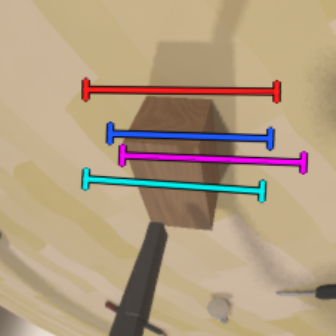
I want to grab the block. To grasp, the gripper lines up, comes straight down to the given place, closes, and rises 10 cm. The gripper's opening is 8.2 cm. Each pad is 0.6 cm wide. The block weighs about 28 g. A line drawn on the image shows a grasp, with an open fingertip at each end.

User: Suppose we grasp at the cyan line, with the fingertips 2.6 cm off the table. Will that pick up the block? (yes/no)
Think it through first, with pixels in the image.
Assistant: Open fingertips: (85, 179) and (262, 191)
Way in: clear.
The fingers overlap it by 0.4 cm from their tips.
Width at the pads: 2.9 cm
Once gripped, the pads press on it head-on.
Weight: about 28 g
Center of mass: (178, 166), 0.1 cm horizontally from the middle of where it's gripped
The pads can hold that.
Answer: yes
